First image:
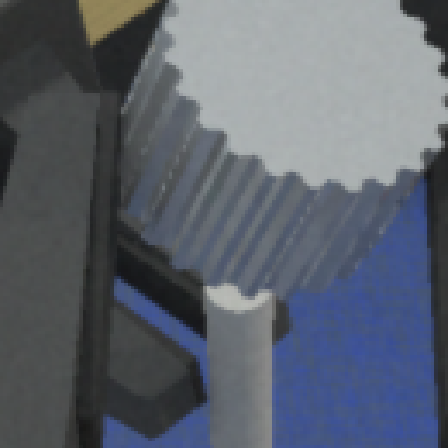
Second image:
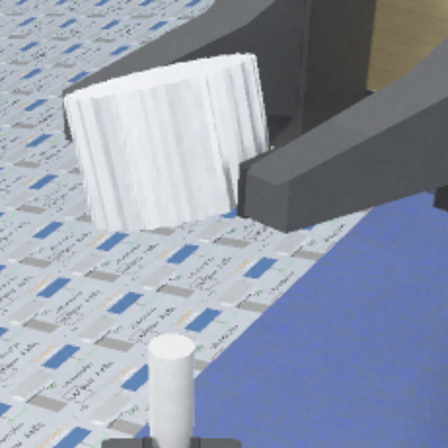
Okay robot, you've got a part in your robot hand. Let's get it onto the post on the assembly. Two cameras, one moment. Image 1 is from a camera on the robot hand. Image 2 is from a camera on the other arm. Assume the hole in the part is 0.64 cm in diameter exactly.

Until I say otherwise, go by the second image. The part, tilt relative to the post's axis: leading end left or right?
Right
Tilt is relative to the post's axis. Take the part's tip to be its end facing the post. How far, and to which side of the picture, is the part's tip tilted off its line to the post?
12° to the right
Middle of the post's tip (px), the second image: [171, 346]
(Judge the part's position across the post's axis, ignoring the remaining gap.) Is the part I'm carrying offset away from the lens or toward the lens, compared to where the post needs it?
It's offset away from the lens.
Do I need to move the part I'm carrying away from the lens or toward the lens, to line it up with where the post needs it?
I need to move it toward the lens.
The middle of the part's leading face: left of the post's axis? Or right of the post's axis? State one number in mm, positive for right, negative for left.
2
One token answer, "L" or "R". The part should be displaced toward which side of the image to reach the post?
L
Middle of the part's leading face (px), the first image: [248, 179]
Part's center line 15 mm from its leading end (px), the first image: [310, 64]
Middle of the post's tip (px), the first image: [239, 283]
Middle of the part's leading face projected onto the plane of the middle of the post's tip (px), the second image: [183, 334]
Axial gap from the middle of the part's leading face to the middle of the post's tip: 19 mm
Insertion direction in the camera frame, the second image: [0.00, 0.76, 0.64]
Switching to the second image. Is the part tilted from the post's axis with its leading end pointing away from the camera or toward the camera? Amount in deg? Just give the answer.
Toward, 14°
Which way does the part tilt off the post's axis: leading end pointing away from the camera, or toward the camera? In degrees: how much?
Toward, 14°
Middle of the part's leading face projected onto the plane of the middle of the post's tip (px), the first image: [249, 312]
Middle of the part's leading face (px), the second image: [184, 203]
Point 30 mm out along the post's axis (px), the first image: [235, 55]
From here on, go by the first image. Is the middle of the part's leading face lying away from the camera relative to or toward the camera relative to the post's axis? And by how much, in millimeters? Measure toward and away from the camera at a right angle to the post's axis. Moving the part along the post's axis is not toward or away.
Toward, 3 mm
